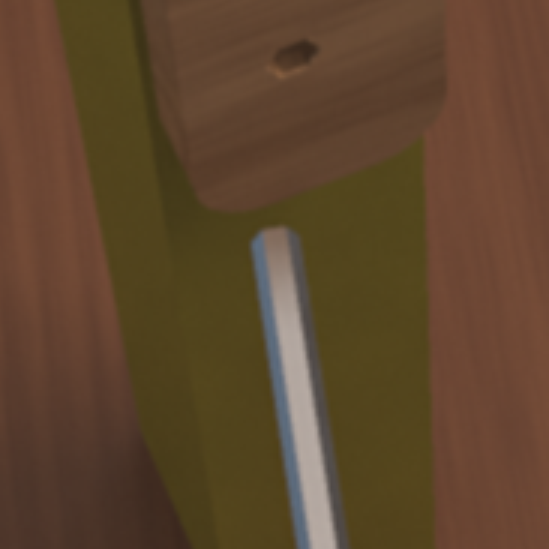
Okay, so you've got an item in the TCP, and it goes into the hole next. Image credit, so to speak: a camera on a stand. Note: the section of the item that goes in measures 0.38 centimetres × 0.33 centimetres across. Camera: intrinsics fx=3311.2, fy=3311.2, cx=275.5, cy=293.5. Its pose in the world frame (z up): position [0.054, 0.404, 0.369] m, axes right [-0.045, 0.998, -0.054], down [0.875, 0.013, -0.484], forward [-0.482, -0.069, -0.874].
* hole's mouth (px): (293, 58)
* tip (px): (274, 236)
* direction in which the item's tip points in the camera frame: [-0.13, -0.87, 0.48]
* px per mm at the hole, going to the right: 11.8
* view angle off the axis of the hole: 58.7°
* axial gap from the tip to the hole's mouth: 18.4 mm
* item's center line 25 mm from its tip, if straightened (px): (399, 493)
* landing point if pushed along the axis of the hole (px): (189, 61)

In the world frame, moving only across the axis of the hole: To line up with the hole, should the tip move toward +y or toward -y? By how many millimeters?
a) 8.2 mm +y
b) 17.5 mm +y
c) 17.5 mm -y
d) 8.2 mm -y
a

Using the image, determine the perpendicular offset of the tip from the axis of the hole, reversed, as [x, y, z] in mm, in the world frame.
[-3.9, 8.2, -5.4]

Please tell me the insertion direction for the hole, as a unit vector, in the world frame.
[-0.91, -0.42, 0.00]

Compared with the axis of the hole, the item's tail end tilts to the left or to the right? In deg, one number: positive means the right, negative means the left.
-14.7

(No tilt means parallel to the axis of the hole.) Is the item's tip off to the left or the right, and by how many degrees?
The right, 14.7°

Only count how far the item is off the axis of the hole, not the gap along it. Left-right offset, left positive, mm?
7.9 mm

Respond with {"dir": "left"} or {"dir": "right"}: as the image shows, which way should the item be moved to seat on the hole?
{"dir": "right"}

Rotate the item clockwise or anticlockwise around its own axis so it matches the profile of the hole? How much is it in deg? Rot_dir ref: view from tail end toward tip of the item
Can't tell exactly from this view: somewhere between 6.0° clockwise and 24.0° anticlockwise. A closer look or another angle would help.

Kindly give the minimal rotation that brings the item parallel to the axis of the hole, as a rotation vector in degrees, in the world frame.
[0, -1, 15]

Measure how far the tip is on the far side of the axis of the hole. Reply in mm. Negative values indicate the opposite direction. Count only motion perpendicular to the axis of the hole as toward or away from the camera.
-7.0
